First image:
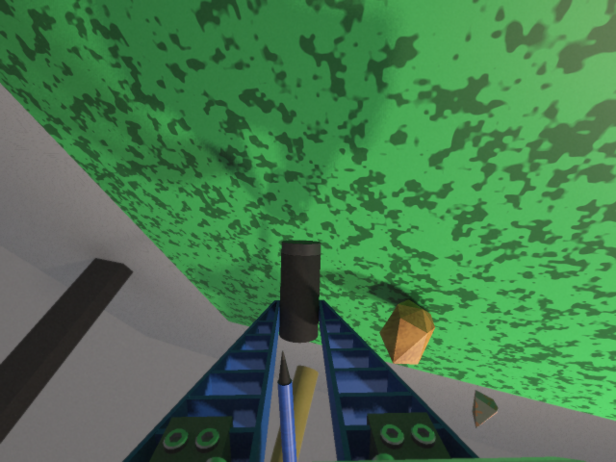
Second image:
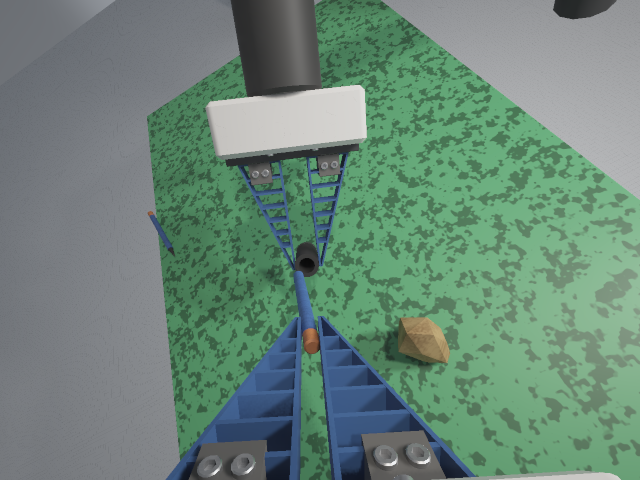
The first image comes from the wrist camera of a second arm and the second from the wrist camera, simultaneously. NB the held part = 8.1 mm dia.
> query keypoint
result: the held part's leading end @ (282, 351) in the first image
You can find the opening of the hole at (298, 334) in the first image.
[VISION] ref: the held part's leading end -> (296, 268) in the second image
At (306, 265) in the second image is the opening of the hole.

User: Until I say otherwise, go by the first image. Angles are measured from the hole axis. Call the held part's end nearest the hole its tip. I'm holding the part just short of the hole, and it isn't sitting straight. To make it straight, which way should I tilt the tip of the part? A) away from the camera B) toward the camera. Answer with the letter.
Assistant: A
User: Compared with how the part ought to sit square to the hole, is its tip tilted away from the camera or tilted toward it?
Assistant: Toward it
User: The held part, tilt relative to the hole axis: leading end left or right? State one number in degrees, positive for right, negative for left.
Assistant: -4.9
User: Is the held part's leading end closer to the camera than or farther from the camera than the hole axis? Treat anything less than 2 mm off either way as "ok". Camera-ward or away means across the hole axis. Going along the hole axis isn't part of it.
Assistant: ok
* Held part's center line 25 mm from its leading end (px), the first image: (285, 393)
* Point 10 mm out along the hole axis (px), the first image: (298, 351)
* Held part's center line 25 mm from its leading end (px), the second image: (298, 278)
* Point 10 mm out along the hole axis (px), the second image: (306, 268)
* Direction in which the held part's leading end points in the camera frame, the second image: [-0.12, -0.24, 0.96]
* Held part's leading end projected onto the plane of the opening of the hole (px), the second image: (297, 265)
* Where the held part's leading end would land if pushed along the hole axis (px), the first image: (283, 334)
